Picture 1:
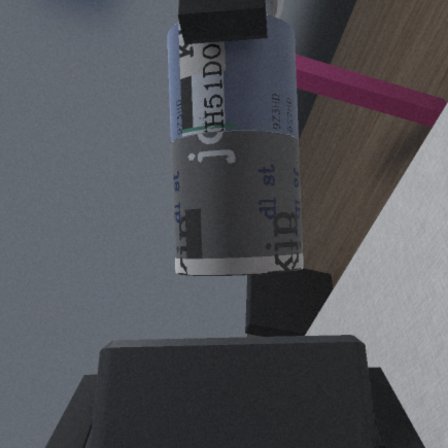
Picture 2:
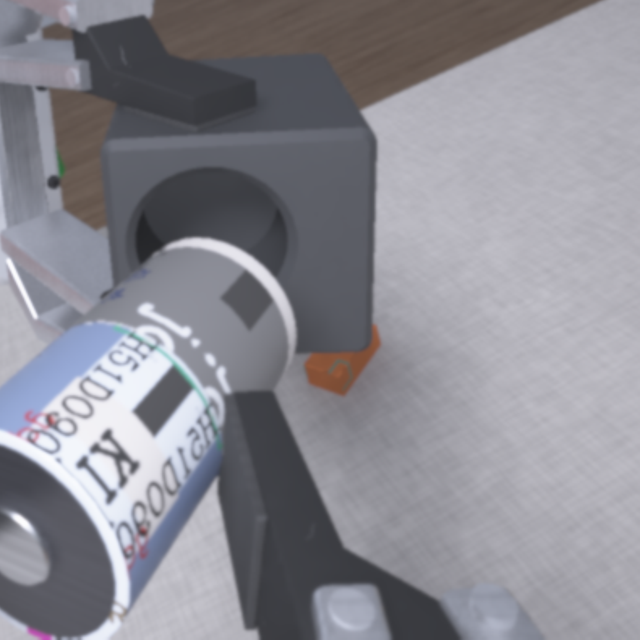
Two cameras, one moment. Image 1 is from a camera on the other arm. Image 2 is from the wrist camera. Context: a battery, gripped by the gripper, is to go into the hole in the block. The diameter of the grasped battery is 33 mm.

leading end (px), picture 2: (214, 317)
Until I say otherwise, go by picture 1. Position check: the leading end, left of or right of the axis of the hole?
right
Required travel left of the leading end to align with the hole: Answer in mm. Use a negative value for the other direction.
4
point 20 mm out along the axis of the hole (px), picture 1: (226, 280)
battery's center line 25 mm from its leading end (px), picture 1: (236, 174)
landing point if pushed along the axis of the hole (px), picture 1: (241, 358)
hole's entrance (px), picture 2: (211, 247)
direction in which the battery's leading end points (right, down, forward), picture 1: [0.04, 1.00, -0.01]
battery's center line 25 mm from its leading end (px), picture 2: (151, 388)
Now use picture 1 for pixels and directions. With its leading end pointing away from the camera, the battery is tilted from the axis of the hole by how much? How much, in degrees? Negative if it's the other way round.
25
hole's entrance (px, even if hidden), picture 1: (226, 359)
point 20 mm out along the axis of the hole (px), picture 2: (212, 294)
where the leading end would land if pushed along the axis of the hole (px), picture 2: (212, 261)
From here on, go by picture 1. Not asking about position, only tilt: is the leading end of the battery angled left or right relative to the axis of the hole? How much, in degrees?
1 degree right
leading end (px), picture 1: (239, 271)
